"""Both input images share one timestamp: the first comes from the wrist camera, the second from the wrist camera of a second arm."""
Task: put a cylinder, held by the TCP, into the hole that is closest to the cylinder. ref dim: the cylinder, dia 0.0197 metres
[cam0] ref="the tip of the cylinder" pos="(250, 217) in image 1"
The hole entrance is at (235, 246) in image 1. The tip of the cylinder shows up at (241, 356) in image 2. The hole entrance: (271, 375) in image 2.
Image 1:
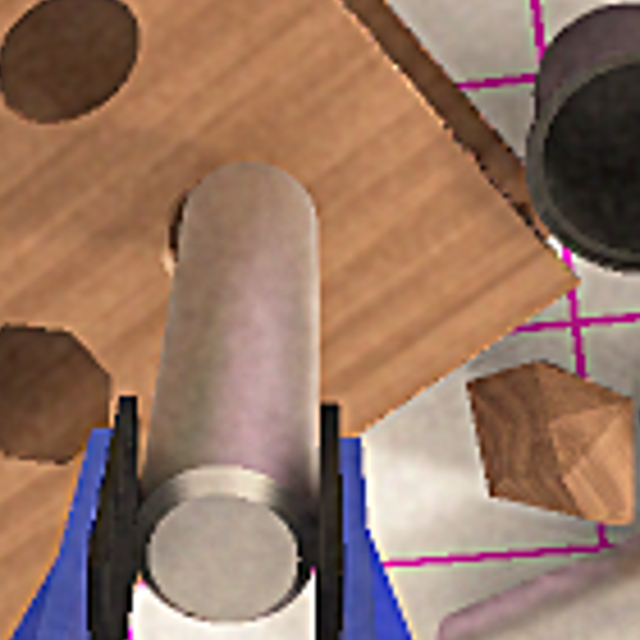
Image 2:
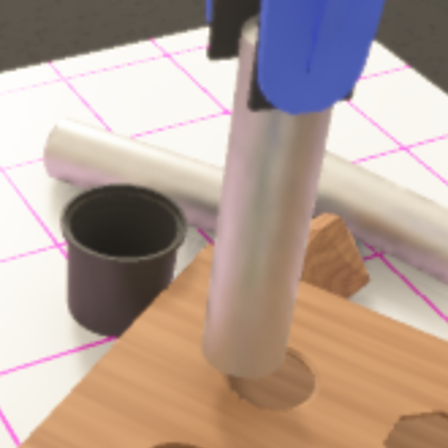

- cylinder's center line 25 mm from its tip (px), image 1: (243, 298)
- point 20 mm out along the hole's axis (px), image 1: (220, 307)
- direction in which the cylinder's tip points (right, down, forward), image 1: [0.06, -0.35, 0.93]
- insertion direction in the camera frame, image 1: [0.13, -0.34, 0.93]
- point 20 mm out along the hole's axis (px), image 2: (285, 312)
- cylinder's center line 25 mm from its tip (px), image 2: (255, 270)
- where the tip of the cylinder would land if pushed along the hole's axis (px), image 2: (238, 373)
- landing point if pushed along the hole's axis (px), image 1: (253, 202)
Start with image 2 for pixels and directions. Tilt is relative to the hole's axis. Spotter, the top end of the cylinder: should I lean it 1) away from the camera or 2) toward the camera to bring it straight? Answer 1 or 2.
2
